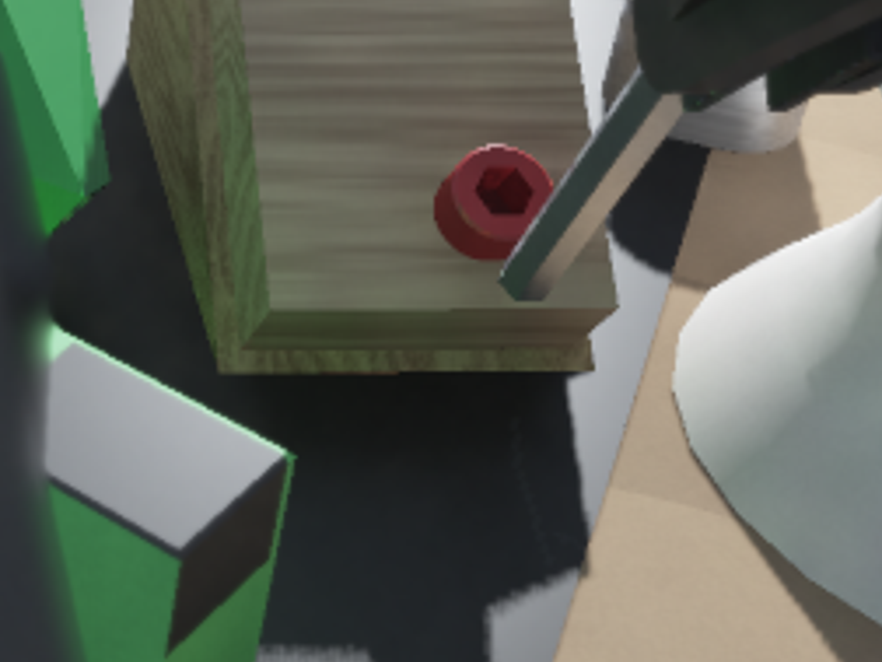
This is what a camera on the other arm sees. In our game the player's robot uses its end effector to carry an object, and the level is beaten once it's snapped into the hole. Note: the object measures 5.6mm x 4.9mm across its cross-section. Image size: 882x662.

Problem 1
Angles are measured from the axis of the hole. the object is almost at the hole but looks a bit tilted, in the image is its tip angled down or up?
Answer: its tip is angled down.
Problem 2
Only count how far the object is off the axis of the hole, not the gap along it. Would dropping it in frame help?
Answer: No
